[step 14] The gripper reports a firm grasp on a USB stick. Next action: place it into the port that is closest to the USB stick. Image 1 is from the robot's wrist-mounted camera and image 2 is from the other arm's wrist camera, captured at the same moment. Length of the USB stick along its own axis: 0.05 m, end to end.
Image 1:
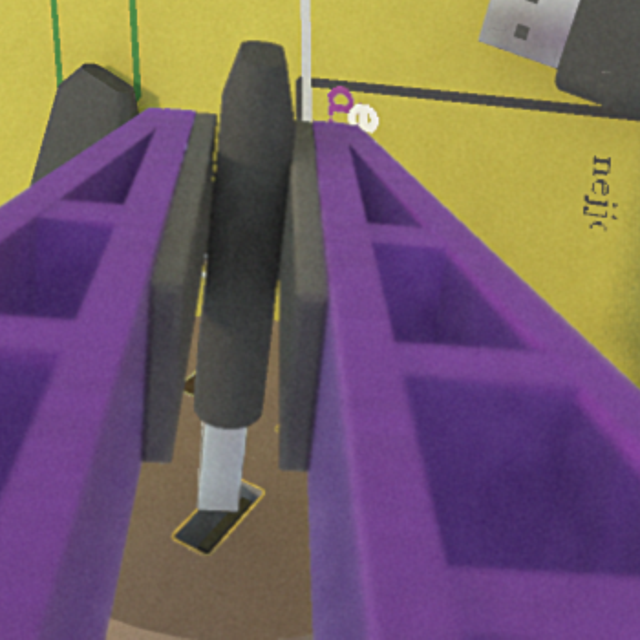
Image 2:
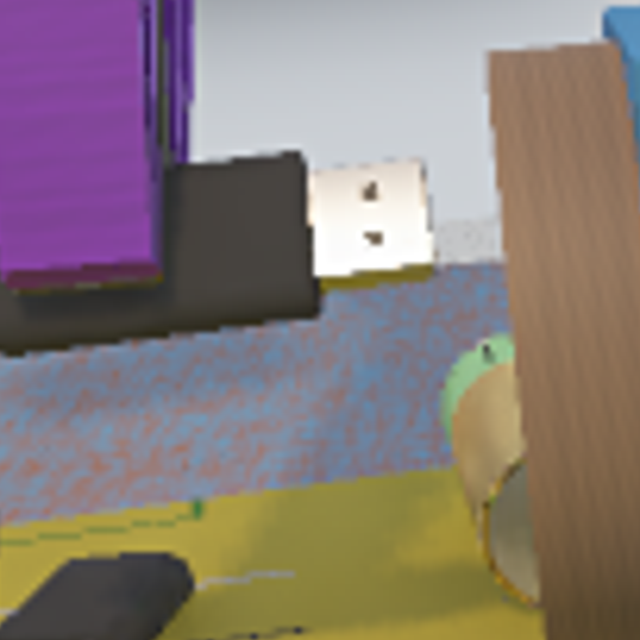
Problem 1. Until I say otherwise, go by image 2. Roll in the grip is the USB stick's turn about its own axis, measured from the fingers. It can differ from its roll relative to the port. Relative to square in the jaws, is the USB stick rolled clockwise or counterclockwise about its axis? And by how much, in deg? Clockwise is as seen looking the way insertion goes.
counterclockwise, 3°
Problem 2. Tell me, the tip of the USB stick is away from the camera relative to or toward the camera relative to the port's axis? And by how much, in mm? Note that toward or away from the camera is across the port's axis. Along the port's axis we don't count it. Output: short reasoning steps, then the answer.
Image 2: tip at x=430, y=218, port at x=504, y=234
Image 1: tip at x=218, y=474, port at x=220, y=513
Let g be the gap along the axis, d the offset away from image 2's camera, and s the offset downward in image 2
s ≈ -2.4 mm
In image 2 it looks 7.4 mm out along the axis: 1.0 g - 0.01 d = 7.4
In image 1 it looks -0.6 mm across the axis (right is positive): 0.93 d + 0.36 s = -0.6
Solving: g = 7.4 mm, d = 0.3 mm
Final answer: away, 0.3 mm
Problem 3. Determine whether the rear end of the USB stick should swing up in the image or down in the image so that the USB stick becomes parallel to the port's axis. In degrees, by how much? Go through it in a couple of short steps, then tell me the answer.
Tip at x=430, y=218
20 mm back along its center line: x=234, y=242
If it were straight, that would be at x=233, y=237
The difference has a component of 5.8 px down in the image
At about 9.88 px/mm, that's 5.8 / 9.88 = 0.6 mm
Its rear end leans asin(0.6 / 20) = 2° that way, so its tip points up in the image
Final answer: up, 2°
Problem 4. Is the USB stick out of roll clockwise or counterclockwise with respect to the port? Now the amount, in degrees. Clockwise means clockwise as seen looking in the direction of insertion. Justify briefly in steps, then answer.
Across its tip, its midline runs from x=423, y=165 to x=436, y=271
Matched to the port, that would run from x=421, y=159 to x=438, y=275
So it's rolled about 33° counterclockwise
Final answer: counterclockwise, 33°
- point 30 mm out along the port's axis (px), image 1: x=240, y=288
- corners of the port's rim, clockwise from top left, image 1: x=231, y=476, x=264, y=491, x=207, y=555, x=172, y=537
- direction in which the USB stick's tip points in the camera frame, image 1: [-0.12, 0.96, 0.26]
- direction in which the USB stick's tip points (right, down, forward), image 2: [0.99, -0.13, 0.06]
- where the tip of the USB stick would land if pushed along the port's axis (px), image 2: x=501, y=211
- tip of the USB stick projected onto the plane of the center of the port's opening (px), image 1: x=213, y=527
